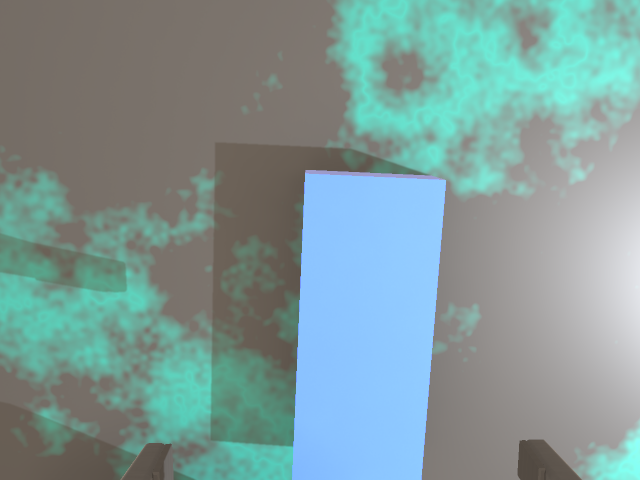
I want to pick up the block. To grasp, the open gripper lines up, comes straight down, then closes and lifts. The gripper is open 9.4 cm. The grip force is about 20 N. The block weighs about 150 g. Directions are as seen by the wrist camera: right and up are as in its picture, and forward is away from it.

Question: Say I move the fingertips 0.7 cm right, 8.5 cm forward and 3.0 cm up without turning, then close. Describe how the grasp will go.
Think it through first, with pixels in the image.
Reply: Open fingertips: [242, 311] and [467, 310]
Their height above the table: 0.7 cm
Way in: clear.
The fingers overlap it by 1.9 cm from their tips.
Width at the pads: 5.2 cm
Once gripped, the pads press on it head-on.
Weight: about 150 g
Center of mass: [362, 326], 0.5 cm horizontally from the middle of where it's gripped
The pads can hold that.
Answer: It's held firmly, and lifts cleanly.
